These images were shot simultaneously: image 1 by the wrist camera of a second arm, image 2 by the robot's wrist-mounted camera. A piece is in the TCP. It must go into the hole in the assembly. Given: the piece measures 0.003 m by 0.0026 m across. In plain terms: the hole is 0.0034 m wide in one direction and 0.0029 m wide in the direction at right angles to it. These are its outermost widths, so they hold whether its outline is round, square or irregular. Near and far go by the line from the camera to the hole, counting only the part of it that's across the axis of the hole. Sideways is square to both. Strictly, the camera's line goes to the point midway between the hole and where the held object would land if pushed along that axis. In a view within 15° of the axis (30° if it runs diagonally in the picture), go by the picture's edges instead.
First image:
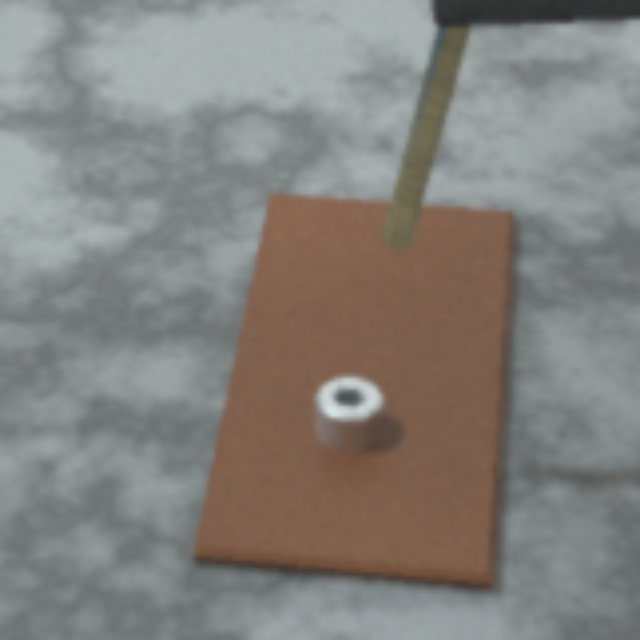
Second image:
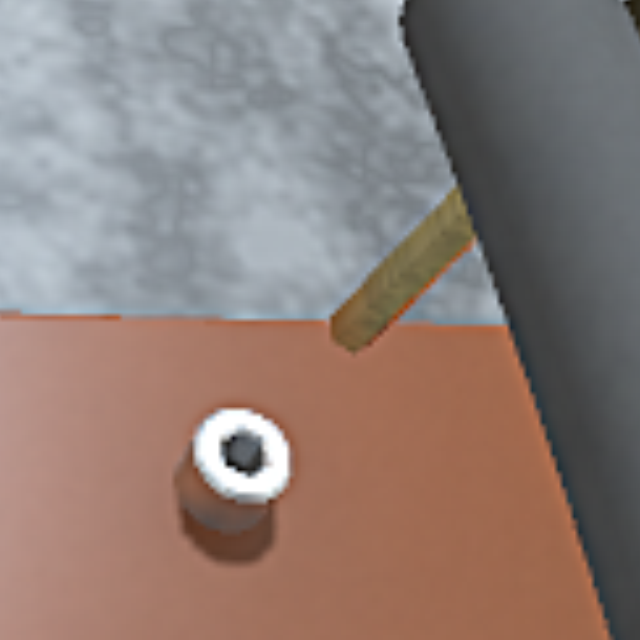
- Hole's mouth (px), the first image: (349, 396)
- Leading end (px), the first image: (395, 242)
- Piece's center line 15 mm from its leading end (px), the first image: (431, 111)
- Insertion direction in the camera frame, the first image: [0.01, 0.74, 0.67]
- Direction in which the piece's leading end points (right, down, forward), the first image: [-0.16, 0.72, 0.67]
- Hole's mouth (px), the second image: (245, 452)
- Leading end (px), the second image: (349, 330)
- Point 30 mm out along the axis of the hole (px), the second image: (418, 185)
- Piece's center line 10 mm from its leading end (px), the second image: (421, 259)
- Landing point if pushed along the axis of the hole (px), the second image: (233, 501)
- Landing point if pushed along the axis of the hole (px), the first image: (383, 407)

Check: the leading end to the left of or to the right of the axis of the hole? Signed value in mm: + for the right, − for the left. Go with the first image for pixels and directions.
3.6

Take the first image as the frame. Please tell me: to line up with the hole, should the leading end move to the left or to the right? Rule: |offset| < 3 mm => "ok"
Left

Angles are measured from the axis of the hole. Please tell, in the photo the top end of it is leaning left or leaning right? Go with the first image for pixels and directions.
right

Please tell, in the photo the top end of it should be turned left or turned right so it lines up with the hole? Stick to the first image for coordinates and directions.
left

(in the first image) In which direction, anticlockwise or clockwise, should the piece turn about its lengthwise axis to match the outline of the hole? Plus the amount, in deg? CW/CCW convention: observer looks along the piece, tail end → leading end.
Unclear from this view: probably between 12 degrees clockwise and 19 degrees anticlockwise. A closer look or another angle would help.

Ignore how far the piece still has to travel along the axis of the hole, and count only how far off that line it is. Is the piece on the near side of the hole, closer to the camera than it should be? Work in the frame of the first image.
Yes

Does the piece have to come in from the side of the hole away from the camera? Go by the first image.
No
